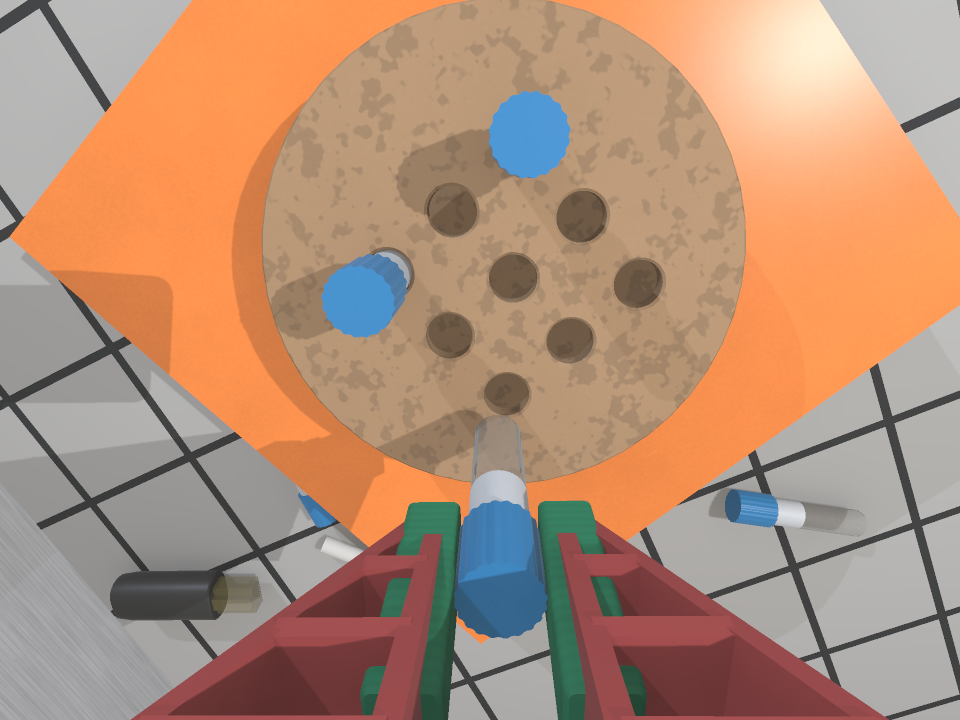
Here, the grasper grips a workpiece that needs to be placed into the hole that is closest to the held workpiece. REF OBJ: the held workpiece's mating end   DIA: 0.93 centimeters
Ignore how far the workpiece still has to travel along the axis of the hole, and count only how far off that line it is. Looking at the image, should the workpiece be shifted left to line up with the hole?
No
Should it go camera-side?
Yes.
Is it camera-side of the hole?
No.
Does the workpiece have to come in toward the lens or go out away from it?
in
